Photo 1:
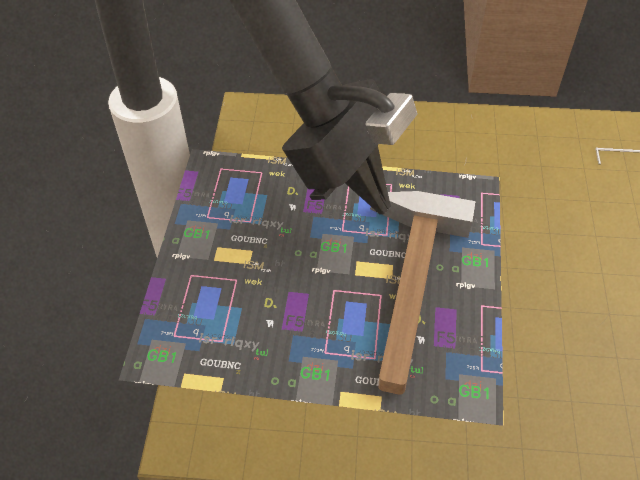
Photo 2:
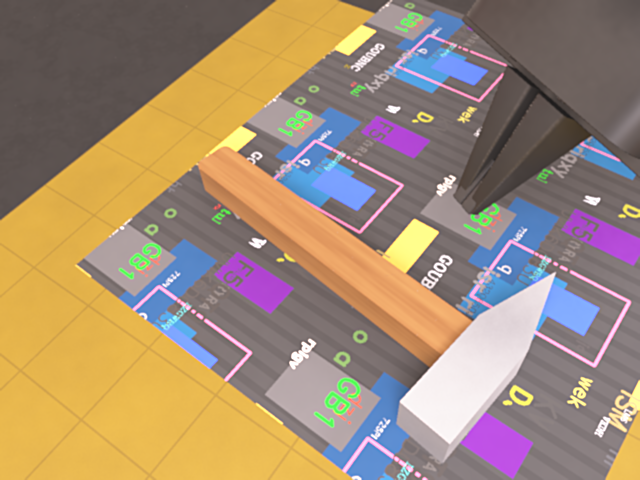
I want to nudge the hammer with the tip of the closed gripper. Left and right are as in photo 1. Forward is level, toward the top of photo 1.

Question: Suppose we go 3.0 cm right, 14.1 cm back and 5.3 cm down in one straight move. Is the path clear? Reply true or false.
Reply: false
